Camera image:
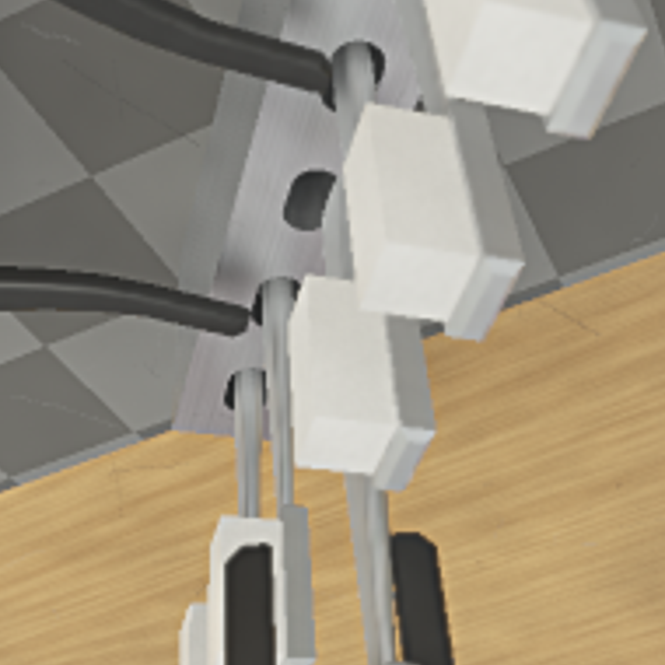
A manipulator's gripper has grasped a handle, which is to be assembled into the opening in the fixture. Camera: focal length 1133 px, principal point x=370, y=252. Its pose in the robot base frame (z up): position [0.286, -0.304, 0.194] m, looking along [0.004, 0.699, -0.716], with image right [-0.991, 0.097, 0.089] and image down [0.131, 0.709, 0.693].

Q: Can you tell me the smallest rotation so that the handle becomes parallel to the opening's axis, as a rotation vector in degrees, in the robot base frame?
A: [-1, -1, 0]

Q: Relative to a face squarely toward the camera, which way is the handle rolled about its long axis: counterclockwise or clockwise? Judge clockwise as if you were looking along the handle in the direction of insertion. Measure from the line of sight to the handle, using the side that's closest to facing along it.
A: clockwise

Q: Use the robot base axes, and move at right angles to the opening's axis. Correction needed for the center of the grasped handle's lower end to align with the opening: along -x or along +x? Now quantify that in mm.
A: +x, 5.2 mm

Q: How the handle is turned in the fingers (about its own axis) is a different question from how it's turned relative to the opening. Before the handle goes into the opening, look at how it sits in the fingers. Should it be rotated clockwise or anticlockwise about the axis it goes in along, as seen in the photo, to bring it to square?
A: It should be rotated anticlockwise.

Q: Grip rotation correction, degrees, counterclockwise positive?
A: +19°

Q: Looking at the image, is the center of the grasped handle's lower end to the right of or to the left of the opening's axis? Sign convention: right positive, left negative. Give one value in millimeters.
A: 4.7

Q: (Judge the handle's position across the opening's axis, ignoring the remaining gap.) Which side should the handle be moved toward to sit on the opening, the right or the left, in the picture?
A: left

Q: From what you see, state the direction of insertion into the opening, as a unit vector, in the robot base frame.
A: [0.00, 0.00, -1.00]

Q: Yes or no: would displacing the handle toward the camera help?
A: No

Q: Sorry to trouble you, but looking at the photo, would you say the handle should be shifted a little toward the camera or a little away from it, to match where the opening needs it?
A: away
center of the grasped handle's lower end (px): x=339, y=190
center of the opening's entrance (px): x=311, y=200
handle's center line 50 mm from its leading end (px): x=362, y=445
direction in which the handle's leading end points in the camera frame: [-0.08, -0.68, 0.73]
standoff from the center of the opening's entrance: 8.4 mm
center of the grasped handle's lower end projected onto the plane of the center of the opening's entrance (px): x=336, y=157
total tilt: 1°
